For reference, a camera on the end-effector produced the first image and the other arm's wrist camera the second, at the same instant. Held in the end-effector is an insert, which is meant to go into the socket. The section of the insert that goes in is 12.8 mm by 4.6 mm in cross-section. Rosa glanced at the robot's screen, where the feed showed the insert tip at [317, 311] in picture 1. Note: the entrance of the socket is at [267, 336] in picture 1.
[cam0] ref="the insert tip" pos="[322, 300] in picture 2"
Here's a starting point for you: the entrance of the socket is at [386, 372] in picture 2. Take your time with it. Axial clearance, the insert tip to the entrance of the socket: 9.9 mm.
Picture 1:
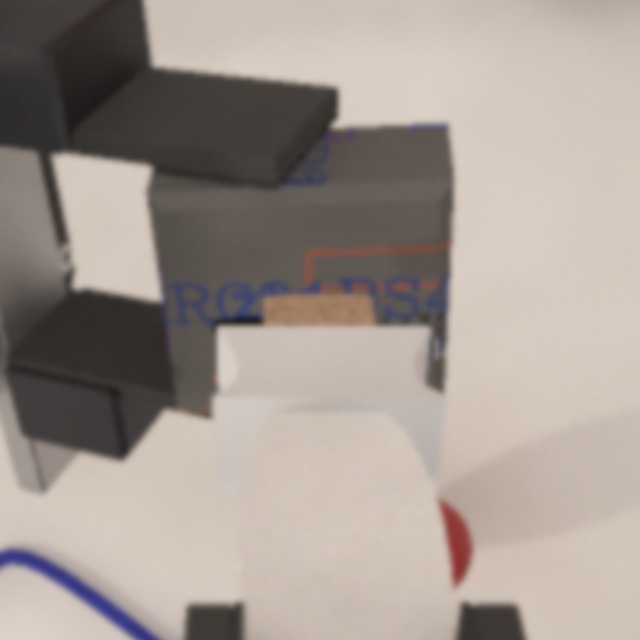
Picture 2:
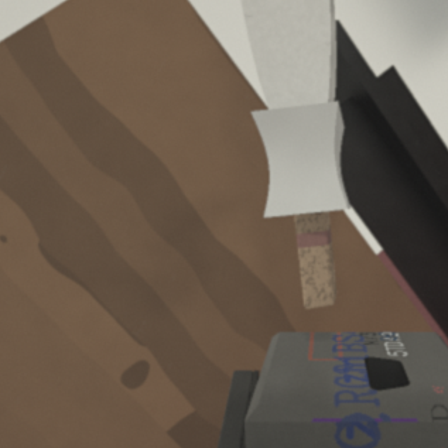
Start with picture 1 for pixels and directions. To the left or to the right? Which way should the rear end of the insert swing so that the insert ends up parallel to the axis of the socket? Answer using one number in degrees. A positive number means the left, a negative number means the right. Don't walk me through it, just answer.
3.2

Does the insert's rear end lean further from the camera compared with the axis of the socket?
no

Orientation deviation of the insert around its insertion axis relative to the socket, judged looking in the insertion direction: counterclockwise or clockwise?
clockwise

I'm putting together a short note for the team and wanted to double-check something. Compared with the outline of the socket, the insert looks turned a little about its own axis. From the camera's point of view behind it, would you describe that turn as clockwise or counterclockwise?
Clockwise

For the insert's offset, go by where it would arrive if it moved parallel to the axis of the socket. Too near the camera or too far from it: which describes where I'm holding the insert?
Too near the camera.

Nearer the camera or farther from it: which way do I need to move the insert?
Farther from it.

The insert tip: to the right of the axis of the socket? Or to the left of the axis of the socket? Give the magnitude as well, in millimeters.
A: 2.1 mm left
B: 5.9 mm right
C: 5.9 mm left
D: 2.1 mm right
B

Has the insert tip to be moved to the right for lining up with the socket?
no
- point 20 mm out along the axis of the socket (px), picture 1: [257, 433]
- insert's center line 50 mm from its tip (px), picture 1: [338, 590]
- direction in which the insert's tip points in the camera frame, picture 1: [0.02, -0.61, 0.79]
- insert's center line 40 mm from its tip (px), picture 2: [295, 39]
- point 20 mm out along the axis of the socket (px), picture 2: [390, 245]
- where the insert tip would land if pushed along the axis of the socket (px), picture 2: [322, 356]
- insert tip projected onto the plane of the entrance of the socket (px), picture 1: [319, 267]
